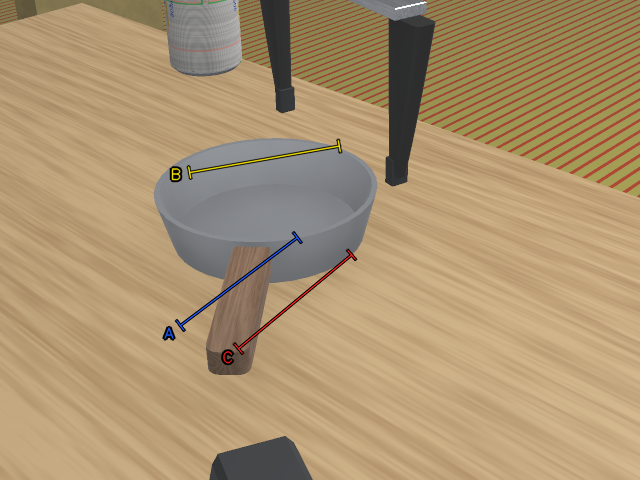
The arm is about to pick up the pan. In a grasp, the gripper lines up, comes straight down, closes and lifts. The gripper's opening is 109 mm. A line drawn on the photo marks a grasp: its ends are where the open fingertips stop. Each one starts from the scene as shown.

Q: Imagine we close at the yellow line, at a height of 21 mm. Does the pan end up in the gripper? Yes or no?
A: No

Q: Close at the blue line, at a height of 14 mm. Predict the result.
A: It swings in the fingers, since they grip too far from its center of mass.
